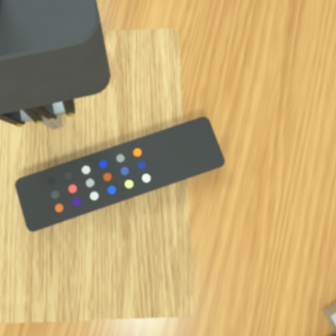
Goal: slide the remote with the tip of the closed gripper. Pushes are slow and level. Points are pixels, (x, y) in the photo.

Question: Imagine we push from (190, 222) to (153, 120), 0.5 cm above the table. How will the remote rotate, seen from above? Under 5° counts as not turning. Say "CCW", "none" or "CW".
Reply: CCW
